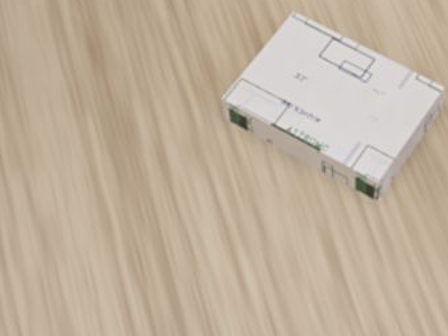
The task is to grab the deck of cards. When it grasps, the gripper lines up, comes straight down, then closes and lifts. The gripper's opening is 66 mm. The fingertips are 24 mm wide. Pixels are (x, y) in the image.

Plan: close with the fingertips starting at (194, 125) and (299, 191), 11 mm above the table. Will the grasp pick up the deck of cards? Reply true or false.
false
